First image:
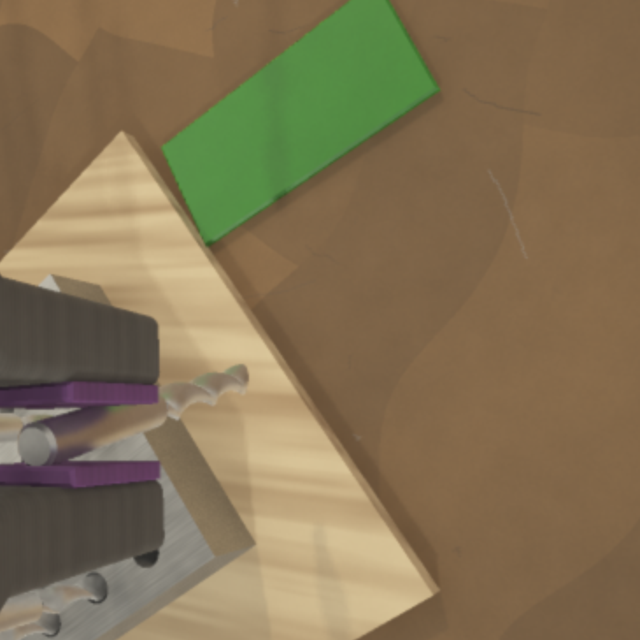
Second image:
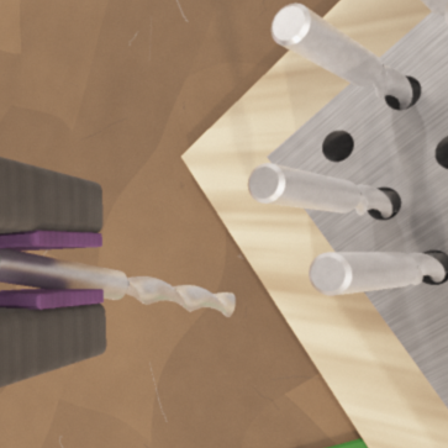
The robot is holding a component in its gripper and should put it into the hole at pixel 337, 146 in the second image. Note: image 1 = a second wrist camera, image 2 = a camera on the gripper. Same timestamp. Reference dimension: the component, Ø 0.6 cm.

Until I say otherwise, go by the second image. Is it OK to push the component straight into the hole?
No. Tilt the component's back end 9° down in the image and 6° toward the camera, pivoting on its leading end. Shift the component 0.0389 m up in the image and 0.0219 m toward the camera. Then push it straight in.
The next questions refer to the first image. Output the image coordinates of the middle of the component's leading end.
(242, 378)
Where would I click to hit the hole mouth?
(145, 551)
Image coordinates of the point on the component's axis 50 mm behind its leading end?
(118, 419)
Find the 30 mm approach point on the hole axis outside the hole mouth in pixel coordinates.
(58, 573)
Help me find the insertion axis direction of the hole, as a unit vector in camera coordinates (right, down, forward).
[0.56, 0.02, 0.83]
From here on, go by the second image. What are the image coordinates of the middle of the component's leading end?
(230, 305)
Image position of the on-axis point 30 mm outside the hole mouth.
(276, 126)
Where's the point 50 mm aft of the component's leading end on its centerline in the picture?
(80, 278)
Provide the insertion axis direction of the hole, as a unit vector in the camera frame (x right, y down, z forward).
[0.69, 0.01, 0.72]
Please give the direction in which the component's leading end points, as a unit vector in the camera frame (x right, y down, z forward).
[0.74, 0.17, 0.65]
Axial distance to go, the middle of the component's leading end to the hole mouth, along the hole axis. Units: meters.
0.0036 m
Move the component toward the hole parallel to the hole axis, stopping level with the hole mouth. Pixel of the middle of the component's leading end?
(237, 304)
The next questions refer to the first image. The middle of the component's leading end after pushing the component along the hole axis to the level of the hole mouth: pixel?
(250, 379)
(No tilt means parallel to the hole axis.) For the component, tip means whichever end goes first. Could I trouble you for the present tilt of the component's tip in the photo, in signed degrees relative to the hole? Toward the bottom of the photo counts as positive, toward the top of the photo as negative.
-10°
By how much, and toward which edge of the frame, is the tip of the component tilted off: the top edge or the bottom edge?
10° toward the top edge
